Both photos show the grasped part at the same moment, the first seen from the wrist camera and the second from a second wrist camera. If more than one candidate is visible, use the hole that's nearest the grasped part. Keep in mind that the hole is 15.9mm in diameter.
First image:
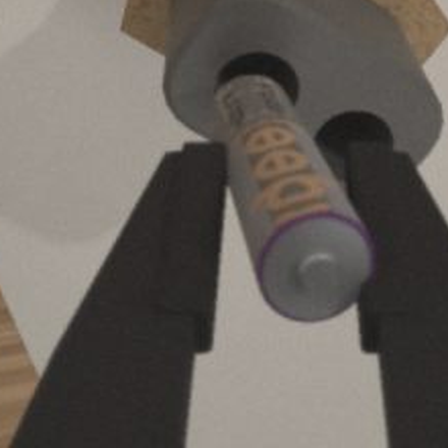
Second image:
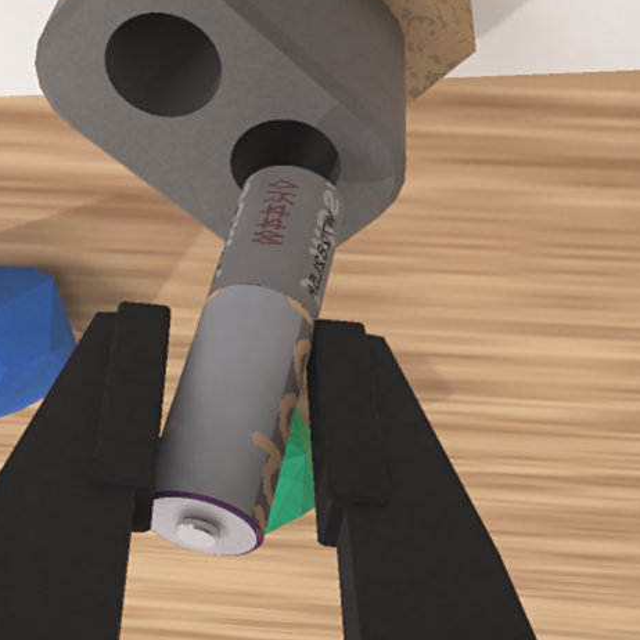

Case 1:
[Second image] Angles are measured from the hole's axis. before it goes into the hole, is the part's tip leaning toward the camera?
yes

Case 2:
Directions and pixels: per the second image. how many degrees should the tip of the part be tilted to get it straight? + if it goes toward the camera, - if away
-9°

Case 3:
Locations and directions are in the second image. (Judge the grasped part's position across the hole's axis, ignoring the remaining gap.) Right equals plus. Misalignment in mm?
1.8 mm

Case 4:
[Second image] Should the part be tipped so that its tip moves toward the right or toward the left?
Its tip should move toward the left.
